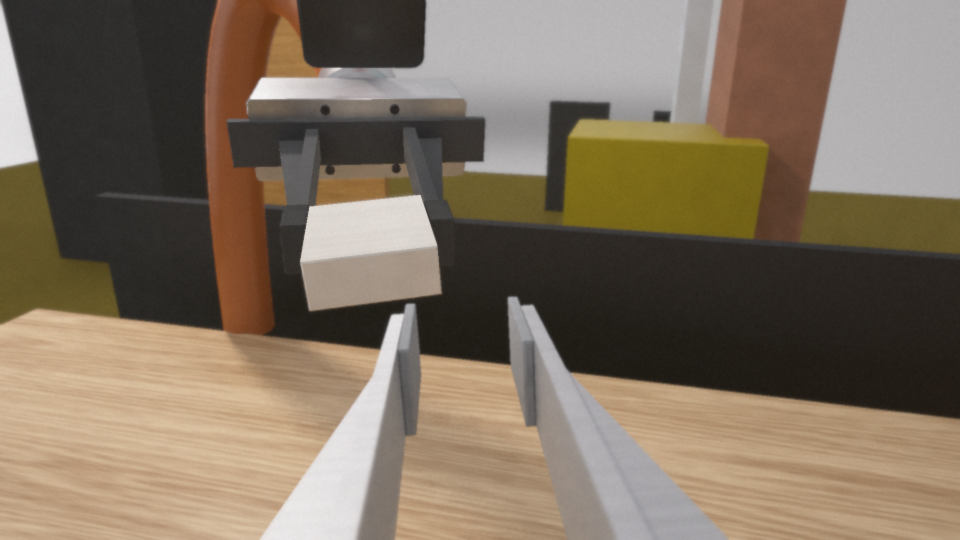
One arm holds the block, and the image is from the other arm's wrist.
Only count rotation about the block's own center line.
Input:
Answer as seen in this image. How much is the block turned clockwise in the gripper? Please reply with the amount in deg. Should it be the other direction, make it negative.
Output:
-4
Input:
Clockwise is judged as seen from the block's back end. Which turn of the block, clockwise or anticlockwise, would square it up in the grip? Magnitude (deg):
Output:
Anticlockwise, 4 deg
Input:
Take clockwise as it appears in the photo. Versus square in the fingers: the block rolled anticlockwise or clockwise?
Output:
Anticlockwise
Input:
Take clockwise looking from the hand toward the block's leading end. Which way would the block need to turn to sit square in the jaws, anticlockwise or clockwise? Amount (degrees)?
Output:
Anticlockwise, 4 deg
